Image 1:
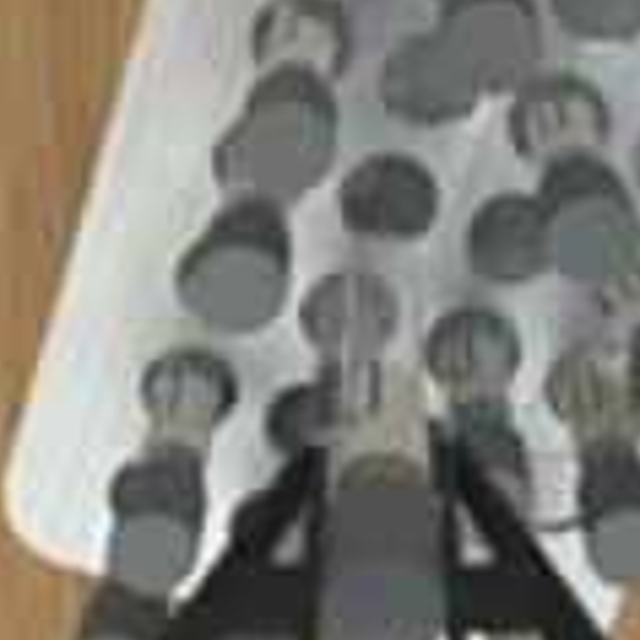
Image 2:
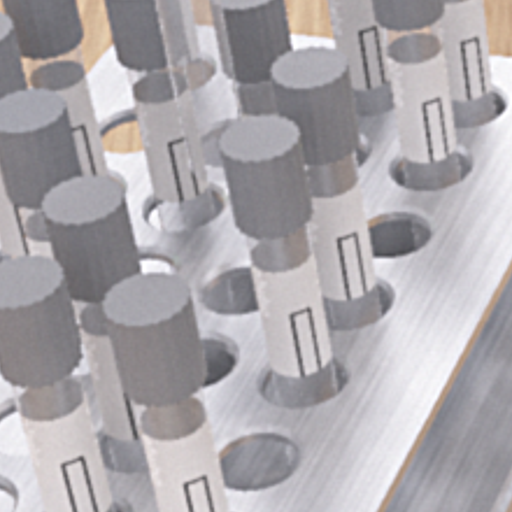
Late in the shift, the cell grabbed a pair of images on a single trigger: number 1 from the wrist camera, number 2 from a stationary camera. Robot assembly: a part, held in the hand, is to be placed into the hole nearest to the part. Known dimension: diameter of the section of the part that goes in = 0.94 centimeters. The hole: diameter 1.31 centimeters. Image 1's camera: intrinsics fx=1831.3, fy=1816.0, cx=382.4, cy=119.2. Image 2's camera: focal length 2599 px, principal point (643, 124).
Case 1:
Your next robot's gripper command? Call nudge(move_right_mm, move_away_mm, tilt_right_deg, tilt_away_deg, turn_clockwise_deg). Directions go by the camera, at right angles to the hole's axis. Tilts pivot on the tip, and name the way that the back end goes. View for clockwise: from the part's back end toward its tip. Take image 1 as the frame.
nudge(0.9, 1.5, 0, 0, 0)
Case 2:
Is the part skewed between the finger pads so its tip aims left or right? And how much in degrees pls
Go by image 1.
0.0 degrees
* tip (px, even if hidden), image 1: (383, 259)
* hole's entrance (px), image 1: (389, 201)
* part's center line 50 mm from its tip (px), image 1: (382, 444)
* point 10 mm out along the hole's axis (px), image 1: (389, 227)
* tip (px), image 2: (221, 166)
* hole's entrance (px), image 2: (241, 286)
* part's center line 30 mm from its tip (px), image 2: (188, 4)
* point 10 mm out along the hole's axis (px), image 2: (231, 237)
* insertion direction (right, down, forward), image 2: [0.07, 0.82, 0.57]
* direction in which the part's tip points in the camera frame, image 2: [0.07, 0.82, 0.57]
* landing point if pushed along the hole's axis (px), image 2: (246, 292)
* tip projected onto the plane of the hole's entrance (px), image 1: (383, 192)
